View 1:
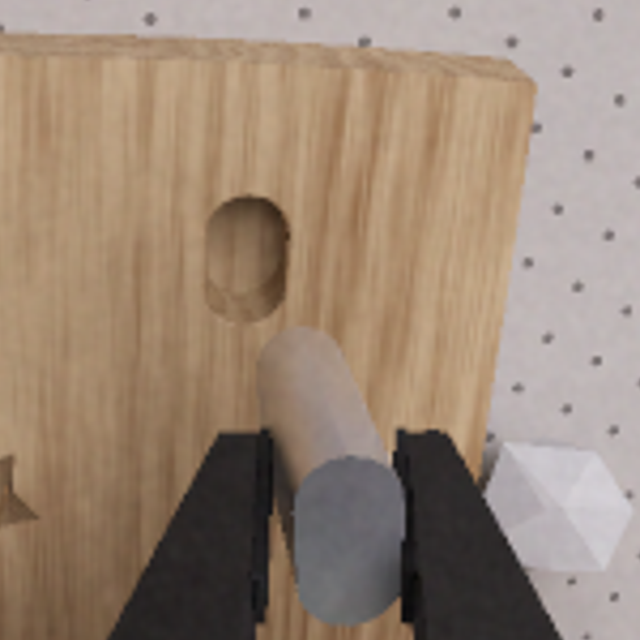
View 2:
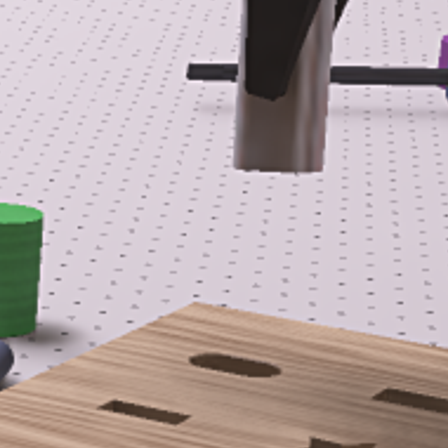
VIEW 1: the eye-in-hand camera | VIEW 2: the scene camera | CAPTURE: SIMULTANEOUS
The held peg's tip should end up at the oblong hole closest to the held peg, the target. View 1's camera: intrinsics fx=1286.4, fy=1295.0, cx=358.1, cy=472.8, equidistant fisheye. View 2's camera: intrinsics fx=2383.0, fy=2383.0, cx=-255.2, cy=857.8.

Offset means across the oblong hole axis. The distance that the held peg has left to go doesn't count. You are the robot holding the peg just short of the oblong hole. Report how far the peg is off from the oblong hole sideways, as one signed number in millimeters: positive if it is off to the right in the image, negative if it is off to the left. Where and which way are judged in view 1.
+3 mm
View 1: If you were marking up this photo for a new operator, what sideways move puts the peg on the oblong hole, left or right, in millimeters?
Left, 3 mm
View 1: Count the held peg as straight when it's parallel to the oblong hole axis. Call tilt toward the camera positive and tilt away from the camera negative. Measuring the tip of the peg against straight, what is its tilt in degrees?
-3.4°
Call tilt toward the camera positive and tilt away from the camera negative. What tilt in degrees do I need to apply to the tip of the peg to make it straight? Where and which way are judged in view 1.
+3.4°
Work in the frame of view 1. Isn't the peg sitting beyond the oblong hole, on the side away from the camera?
Yes
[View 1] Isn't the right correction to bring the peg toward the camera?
Yes
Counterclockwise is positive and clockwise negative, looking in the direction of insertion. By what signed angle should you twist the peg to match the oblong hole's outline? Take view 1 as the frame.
-5.7°
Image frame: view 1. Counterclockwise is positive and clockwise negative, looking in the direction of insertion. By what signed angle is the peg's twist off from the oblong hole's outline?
+5.7°
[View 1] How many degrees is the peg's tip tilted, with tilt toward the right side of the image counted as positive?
-2.6°
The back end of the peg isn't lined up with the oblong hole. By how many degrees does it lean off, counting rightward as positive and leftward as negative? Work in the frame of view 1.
+2.6°
